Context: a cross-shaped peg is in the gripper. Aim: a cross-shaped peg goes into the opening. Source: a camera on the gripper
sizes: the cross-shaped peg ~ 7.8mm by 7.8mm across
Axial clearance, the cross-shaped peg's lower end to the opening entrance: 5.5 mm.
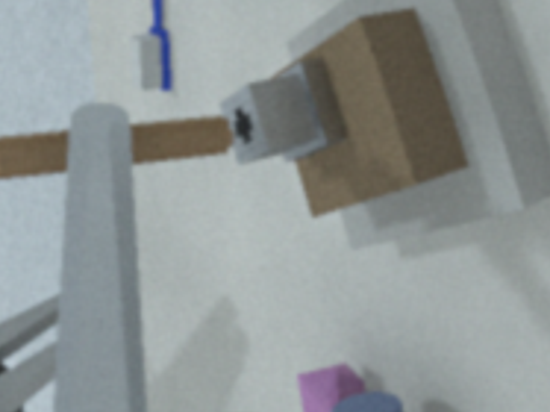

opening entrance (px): [242, 125]
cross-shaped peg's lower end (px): [225, 134]
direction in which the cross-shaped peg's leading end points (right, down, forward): [0.95, -0.09, 0.31]
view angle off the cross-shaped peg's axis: 62.7°
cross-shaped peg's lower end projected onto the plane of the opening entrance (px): [247, 129]

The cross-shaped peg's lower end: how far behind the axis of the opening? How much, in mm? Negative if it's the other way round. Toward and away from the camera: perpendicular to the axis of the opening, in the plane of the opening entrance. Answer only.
-1.5

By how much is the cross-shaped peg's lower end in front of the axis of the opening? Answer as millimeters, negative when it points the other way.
+1.5

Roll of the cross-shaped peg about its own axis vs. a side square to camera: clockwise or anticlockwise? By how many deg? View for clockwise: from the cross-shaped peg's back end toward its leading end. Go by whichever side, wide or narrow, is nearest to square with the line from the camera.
Unclear from this view: somewhere between 33.0° clockwise and 5.0° anticlockwise. A closer look or another angle would help.

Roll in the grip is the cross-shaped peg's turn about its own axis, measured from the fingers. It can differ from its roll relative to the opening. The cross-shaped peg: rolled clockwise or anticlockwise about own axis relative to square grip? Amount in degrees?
Hard to tell from this view: somewhere between 10.0° clockwise and 28.0° anticlockwise. I'd look again from closer, or from another side.

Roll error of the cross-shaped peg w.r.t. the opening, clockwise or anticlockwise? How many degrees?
Hard to tell from this view: somewhere between 51.0° clockwise and 13.0° clockwise. I'd look again from closer, or from another side.

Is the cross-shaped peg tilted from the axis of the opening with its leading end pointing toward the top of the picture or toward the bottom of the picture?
down

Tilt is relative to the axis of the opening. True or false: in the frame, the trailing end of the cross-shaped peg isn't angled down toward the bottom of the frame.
True
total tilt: 6.2°
